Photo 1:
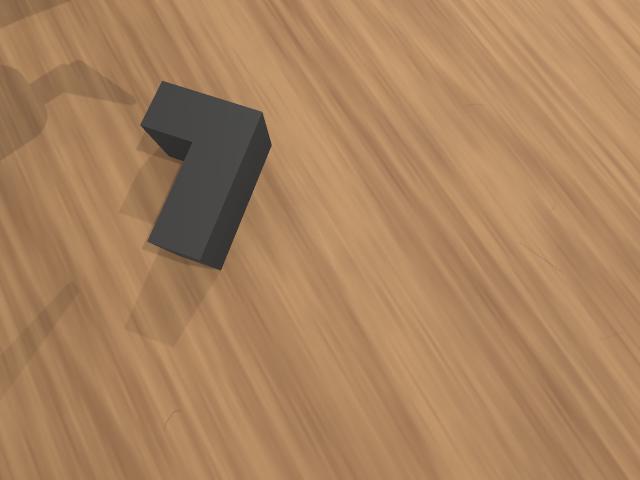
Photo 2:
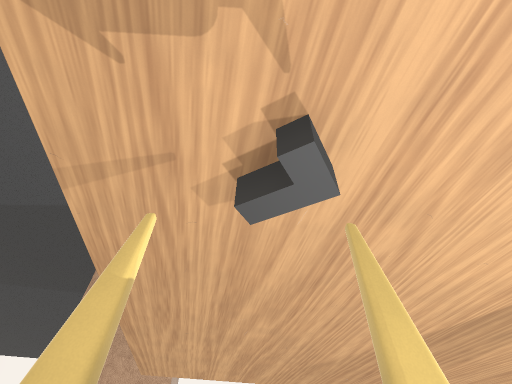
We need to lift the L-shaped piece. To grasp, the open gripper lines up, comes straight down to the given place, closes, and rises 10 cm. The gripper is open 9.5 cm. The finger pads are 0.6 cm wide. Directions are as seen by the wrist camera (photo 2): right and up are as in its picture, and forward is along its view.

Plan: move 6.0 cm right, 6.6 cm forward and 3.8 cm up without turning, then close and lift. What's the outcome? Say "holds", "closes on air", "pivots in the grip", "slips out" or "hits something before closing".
holds

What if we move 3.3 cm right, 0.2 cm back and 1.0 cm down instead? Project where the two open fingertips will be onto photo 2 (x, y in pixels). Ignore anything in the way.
(222, 236) and (414, 246)

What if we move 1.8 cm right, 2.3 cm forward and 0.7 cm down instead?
(201, 224) and (363, 232)

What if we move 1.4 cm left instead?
(127, 216) and (317, 225)

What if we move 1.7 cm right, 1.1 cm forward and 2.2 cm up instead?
(195, 173) and (370, 183)

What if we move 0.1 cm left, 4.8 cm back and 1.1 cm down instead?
(98, 262) and (390, 276)

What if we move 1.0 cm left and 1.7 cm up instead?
(135, 182) and (325, 192)

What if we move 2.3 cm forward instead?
(170, 212) and (332, 220)

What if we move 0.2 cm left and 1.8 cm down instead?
(151, 253) and (341, 262)
